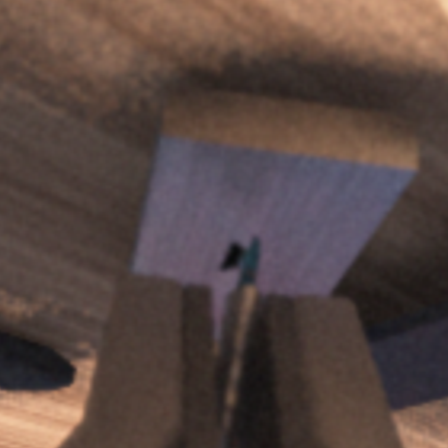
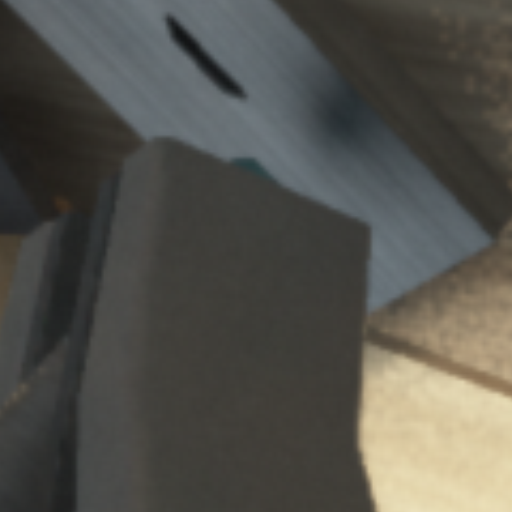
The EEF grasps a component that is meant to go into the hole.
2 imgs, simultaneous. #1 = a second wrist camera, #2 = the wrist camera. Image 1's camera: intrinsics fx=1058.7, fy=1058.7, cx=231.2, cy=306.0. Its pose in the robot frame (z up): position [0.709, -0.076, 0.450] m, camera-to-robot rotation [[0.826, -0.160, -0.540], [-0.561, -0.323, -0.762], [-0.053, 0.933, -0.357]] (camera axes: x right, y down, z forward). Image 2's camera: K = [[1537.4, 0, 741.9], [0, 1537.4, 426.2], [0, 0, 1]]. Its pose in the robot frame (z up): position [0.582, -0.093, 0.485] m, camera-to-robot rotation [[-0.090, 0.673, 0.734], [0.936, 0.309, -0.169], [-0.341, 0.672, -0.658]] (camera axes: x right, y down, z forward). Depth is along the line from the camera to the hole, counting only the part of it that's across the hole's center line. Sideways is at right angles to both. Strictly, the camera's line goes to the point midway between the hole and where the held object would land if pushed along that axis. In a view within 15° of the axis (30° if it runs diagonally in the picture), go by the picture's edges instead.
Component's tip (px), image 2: (276, 185)
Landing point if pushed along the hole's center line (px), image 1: (254, 218)
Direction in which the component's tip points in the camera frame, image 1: [0.16, -0.92, 0.36]
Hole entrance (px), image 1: (233, 257)
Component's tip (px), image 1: (253, 246)

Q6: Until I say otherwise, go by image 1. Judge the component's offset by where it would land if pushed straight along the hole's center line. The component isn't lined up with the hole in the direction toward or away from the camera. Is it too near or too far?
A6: Too near
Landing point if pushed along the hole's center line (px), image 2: (297, 163)
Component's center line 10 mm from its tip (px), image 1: (236, 345)
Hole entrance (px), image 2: (203, 60)
